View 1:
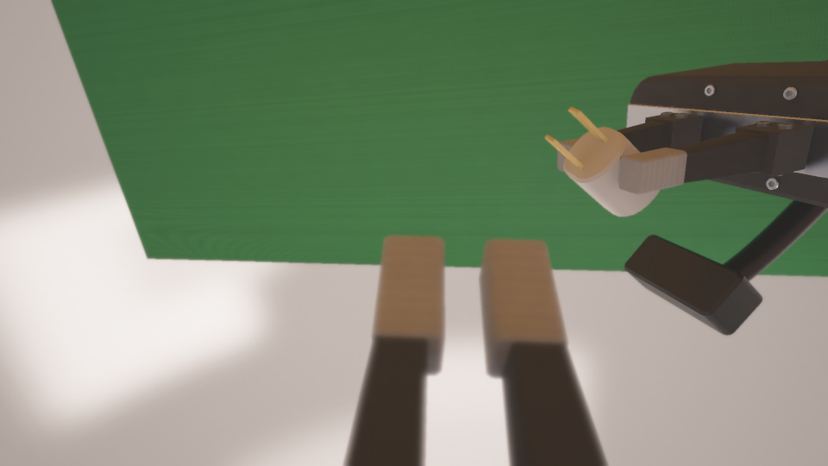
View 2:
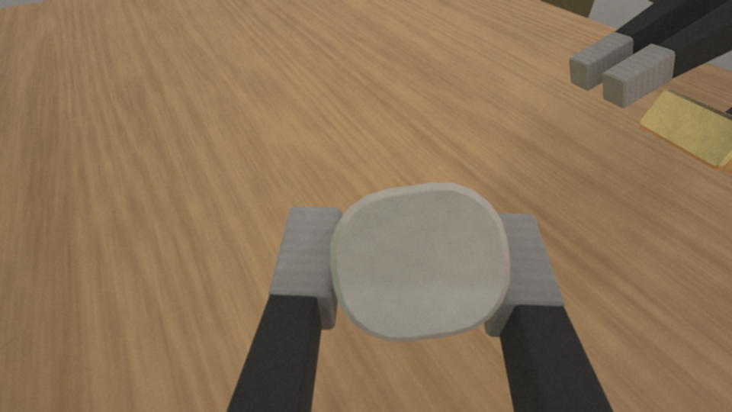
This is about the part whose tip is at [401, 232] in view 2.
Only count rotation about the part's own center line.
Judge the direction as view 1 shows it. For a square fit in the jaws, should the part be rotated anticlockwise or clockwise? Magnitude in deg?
10° anticlockwise

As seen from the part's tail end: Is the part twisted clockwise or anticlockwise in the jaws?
Anticlockwise

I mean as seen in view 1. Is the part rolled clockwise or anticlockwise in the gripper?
Clockwise

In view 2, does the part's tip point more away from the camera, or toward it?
Away

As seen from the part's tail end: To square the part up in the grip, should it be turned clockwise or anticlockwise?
Clockwise
